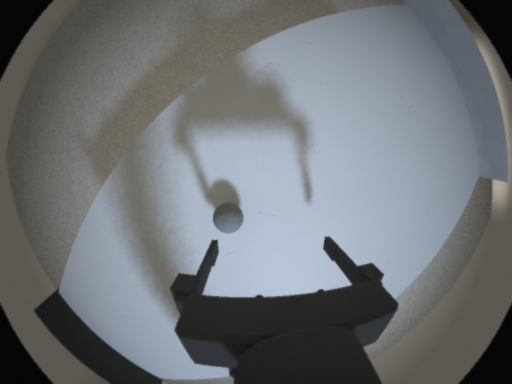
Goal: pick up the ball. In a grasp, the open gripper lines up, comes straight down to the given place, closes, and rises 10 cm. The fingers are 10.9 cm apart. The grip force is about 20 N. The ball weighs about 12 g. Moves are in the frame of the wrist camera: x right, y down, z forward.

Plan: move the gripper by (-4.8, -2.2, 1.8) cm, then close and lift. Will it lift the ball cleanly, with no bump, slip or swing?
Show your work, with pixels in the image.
Open fingertips: (180, 219) and (277, 220)
Their height above the table: 1.7 cm
Way in: clear.
The fingers overlap it by 1.6 cm from their tips.
Width at the pads: 3.2 cm
Once gripped, the pads press on it about 5° from head-on.
Weight: about 12 g
Center of mass: (228, 217), 0.3 cm horizontally from the middle of where it's gripped
The pads can hold that.
Answer: Yes.
